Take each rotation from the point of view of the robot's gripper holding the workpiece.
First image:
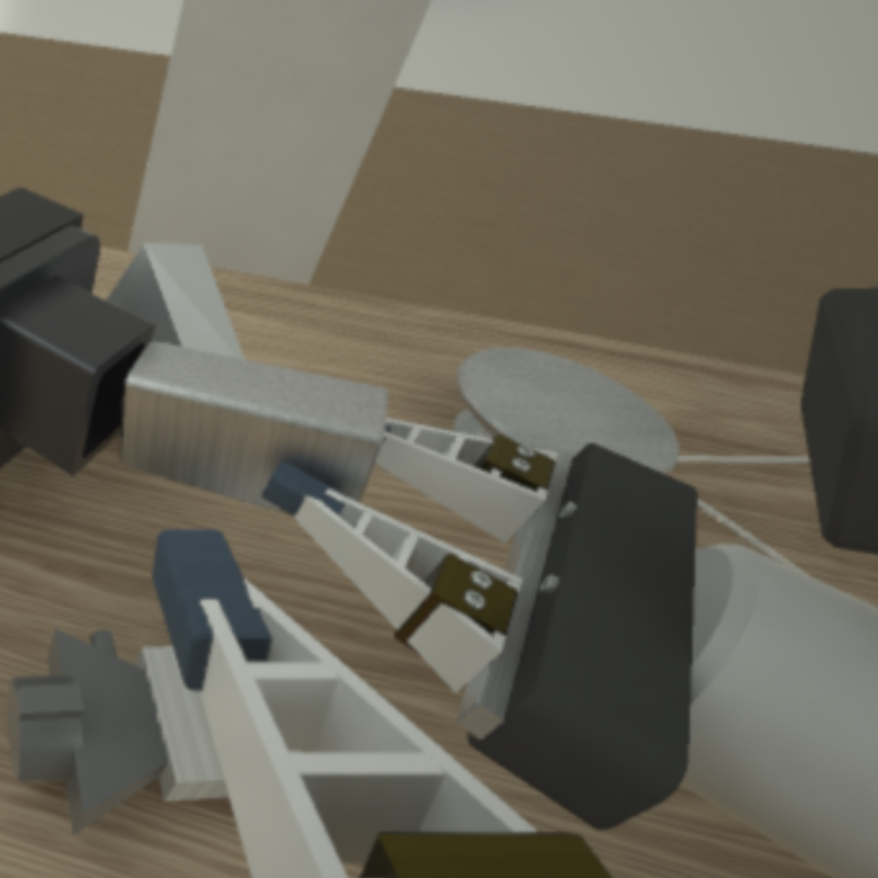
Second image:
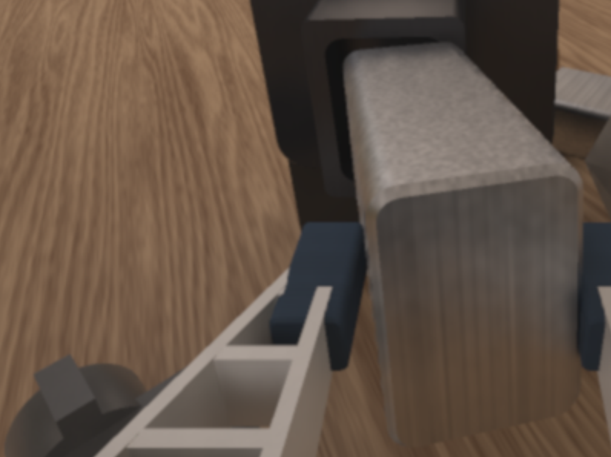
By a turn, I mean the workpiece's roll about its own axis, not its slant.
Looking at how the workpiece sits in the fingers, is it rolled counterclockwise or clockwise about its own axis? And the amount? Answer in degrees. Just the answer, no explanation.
Counterclockwise, 3 degrees
